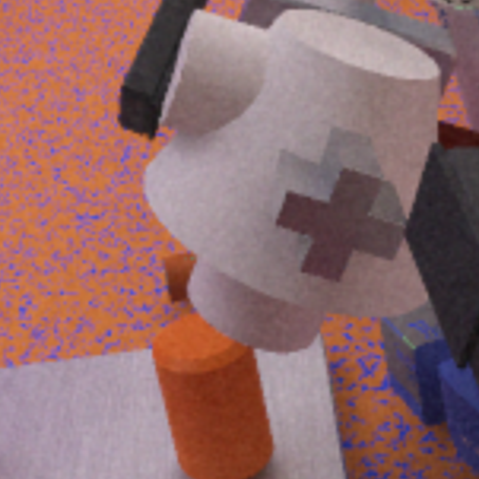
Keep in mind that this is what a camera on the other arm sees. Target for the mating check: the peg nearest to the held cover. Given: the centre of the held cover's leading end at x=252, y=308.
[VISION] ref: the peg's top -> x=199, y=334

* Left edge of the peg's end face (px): x=158, y=342
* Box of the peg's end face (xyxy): [158, 311, 240, 359]
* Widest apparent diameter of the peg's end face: 83 px
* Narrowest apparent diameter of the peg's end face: 46 px
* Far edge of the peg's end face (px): x=195, y=312
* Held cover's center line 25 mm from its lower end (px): x=294, y=203
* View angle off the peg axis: 58°
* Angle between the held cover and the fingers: 50°
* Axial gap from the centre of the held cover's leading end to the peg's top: 13.5 mm
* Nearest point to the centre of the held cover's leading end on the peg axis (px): x=187, y=281
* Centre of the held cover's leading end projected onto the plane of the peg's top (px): x=263, y=365
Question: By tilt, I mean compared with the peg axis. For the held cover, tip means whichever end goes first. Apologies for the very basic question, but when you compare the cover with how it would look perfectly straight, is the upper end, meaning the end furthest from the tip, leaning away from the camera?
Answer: No
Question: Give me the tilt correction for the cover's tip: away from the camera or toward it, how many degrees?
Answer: Toward the camera, 5°
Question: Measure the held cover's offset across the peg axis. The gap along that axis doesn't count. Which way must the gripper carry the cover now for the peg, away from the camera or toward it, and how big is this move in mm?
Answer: Away from the camera, 15.7 mm.
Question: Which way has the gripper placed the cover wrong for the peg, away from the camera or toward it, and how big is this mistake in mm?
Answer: Toward the camera, 15.7 mm.
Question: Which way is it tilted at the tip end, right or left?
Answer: left
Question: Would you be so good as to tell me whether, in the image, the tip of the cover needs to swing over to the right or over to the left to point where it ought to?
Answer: It needs to swing 28° over to the right.
